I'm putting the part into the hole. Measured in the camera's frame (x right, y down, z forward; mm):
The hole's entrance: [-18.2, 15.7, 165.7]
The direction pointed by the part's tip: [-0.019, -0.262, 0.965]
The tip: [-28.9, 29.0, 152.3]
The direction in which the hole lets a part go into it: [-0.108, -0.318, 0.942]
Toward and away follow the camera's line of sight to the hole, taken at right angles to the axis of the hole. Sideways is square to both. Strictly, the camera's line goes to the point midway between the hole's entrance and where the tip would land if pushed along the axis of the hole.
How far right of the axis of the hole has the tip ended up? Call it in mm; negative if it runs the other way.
-11

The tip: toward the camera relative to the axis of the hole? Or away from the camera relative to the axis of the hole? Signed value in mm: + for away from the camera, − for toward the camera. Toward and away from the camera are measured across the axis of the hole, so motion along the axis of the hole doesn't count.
10

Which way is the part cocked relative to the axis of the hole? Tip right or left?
Right

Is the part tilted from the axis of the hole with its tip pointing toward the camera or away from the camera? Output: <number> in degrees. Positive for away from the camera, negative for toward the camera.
3
